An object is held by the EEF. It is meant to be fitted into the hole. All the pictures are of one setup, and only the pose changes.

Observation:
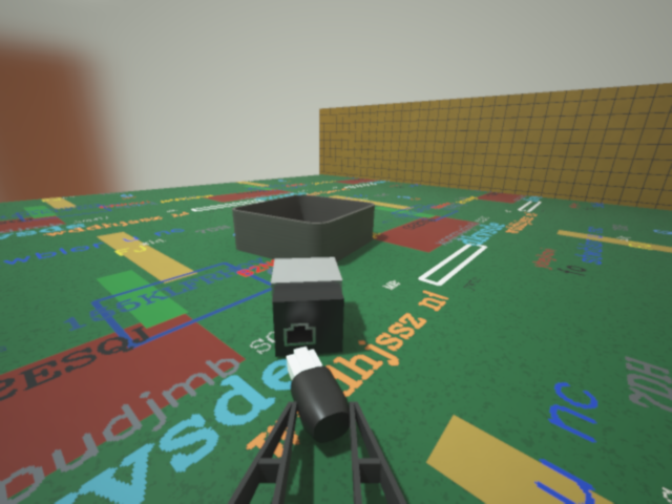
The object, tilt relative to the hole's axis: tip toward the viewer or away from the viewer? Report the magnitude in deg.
away, 2.4°
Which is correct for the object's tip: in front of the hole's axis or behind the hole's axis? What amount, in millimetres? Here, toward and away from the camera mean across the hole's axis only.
behind, 2 mm

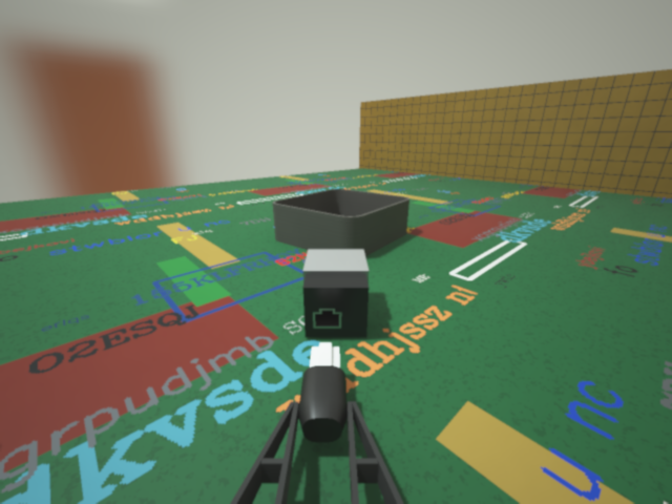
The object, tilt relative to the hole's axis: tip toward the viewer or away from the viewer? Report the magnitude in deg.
0.0°
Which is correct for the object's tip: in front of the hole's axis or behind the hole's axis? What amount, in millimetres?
0 mm

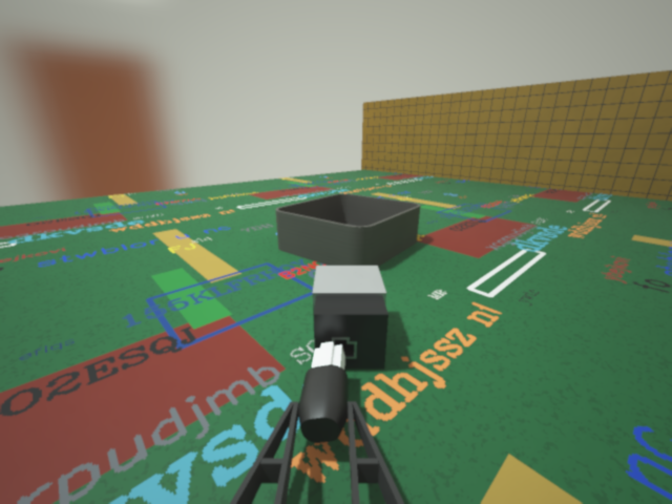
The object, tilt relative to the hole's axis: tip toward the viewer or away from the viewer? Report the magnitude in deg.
toward, 0.1°
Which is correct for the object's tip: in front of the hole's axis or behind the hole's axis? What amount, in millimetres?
in front, 3 mm
